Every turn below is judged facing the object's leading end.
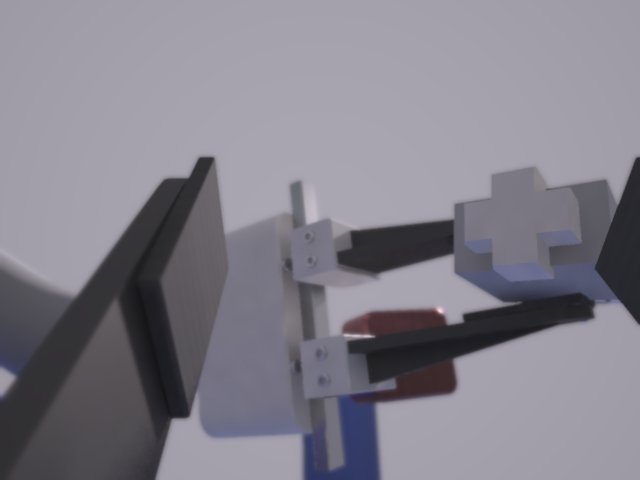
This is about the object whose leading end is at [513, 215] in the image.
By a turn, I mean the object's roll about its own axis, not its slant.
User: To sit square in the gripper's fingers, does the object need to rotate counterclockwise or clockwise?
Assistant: Counterclockwise
